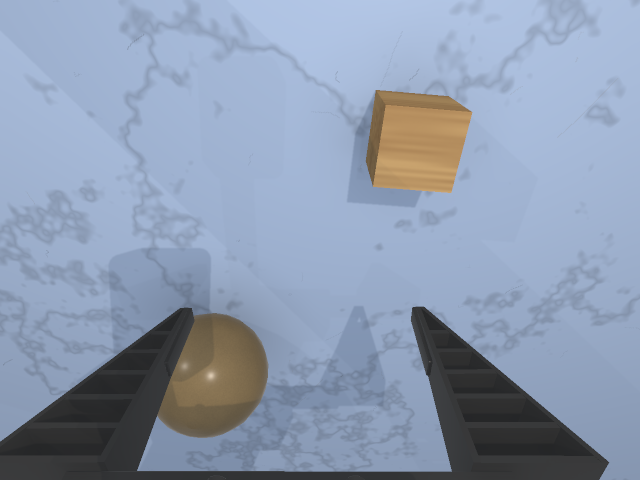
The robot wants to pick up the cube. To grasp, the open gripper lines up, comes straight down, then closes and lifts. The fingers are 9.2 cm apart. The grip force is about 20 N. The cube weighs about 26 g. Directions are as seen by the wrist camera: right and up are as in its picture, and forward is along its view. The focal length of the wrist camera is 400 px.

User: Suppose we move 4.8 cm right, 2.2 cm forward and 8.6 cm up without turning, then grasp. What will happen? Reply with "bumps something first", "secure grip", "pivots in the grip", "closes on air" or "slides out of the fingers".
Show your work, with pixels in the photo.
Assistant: Open fingertips: (309, 126) and (502, 124)
Their height above the table: 0.8 cm
Way in: clear.
The fingers overlap it by 2.7 cm from their tips.
Width at the pads: 3.5 cm
Once gripped, the pads press on it head-on.
Weight: about 26 g
Center of mass: (412, 139), 0.5 cm horizontally from the middle of where it's gripped
The pads can hold that.
Answer: secure grip

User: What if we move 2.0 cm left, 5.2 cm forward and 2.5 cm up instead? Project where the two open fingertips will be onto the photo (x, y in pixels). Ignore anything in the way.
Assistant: (186, 251) and (353, 249)

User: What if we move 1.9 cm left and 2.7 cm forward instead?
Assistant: (171, 304) and (360, 303)

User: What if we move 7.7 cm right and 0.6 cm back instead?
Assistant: (376, 317) and (603, 316)

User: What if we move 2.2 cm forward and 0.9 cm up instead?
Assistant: (207, 287) and (400, 286)

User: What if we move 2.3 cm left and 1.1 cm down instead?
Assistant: (138, 339) and (355, 338)

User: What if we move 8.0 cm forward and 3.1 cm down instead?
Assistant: (234, 340) and (381, 339)

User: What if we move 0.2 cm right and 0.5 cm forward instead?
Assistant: (200, 312) and (412, 311)

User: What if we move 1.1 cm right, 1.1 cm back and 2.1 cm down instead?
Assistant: (212, 372) and (445, 372)
